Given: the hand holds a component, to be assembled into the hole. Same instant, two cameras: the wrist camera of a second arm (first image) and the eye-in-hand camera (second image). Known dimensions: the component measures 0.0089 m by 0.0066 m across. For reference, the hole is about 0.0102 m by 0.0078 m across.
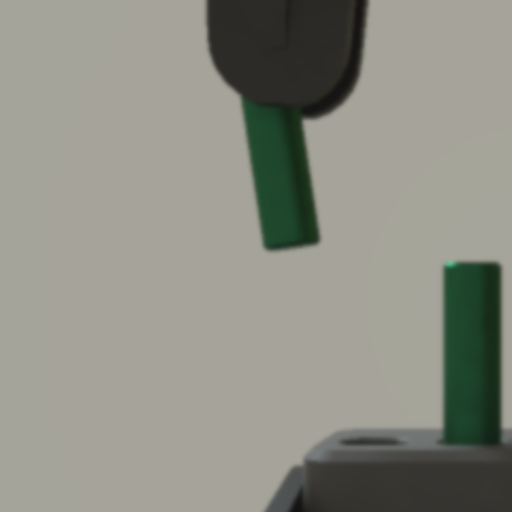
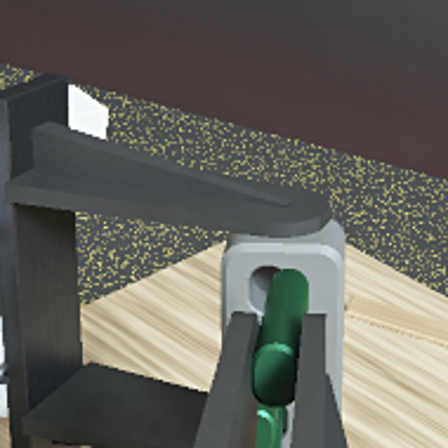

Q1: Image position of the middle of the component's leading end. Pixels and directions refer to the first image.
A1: (292, 247)
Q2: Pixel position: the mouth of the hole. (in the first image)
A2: (375, 441)
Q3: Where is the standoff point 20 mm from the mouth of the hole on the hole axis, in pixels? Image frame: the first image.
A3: (374, 307)
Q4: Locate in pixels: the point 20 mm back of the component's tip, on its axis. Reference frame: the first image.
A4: (273, 120)
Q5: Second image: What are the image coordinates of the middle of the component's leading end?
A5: (289, 293)
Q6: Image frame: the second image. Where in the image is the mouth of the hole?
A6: (267, 290)
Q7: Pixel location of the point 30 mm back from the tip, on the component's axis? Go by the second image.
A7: (278, 359)
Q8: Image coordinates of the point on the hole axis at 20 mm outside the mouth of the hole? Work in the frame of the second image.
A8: (259, 340)
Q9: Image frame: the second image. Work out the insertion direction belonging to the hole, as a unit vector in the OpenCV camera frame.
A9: [0.01, -0.28, 0.96]
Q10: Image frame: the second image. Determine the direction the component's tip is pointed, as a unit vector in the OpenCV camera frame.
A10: [0.00, -0.13, 0.99]
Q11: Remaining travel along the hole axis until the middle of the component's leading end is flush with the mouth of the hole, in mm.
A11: 29.1 mm
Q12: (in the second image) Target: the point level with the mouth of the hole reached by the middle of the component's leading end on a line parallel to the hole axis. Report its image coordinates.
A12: (297, 226)
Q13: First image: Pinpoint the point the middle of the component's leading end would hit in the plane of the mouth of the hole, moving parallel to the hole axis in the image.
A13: (293, 435)
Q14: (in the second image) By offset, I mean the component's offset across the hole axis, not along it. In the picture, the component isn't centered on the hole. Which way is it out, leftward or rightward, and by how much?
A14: Rightward, 3.9 mm
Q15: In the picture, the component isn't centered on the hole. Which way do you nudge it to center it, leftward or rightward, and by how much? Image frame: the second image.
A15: Leftward, 3.9 mm
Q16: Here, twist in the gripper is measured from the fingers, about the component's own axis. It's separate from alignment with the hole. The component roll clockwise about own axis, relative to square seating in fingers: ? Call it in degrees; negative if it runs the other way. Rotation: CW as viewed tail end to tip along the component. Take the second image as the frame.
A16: 0
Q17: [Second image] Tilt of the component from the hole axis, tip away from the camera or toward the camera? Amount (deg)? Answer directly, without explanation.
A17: away, 9°
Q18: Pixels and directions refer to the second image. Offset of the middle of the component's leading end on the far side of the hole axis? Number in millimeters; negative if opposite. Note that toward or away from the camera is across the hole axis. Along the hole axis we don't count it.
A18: -14.4
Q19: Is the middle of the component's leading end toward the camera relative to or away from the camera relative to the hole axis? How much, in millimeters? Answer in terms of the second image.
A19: toward, 14.4 mm
